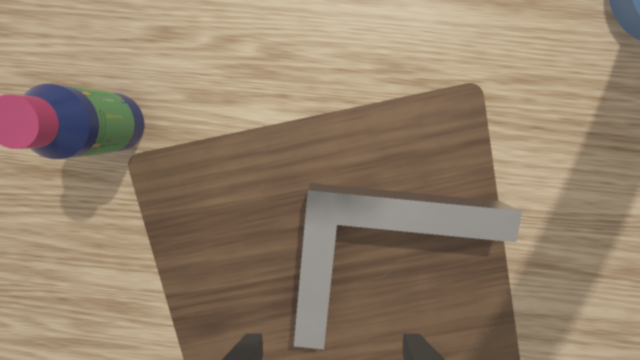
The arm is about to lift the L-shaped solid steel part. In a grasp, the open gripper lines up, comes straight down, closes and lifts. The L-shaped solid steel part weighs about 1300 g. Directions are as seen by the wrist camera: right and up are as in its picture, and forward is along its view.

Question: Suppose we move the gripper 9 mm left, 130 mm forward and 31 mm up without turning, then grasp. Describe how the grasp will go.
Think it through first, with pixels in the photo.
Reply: Open fingertips: (277, 223) and (350, 223)
Their height above the table: 16 mm
Way in: a finger hits the L-shaped solid steel part at (351, 223).
Answer: A finger hits the L-shaped solid steel part on the way in.

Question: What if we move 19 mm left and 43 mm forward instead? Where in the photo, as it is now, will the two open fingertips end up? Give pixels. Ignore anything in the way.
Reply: (238, 305) and (345, 305)

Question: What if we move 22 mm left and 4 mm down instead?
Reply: (206, 353) and (345, 353)
